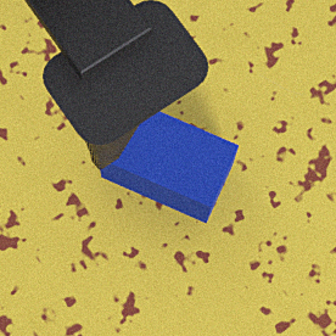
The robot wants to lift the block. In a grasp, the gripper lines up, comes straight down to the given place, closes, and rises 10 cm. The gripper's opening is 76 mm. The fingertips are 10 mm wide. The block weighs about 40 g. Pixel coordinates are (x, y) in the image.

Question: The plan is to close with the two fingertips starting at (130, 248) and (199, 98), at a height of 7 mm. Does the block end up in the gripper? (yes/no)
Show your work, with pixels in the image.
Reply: Way in: clear.
The fingers overlap it by 22 mm from their tips.
Width at the pads: 29 mm
Once gripped, the pads press on it head-on.
Weight: about 40 g
Center of mass: (168, 161), 1 mm horizontally from the middle of where it's gripped
The pads can hold that.
Answer: yes
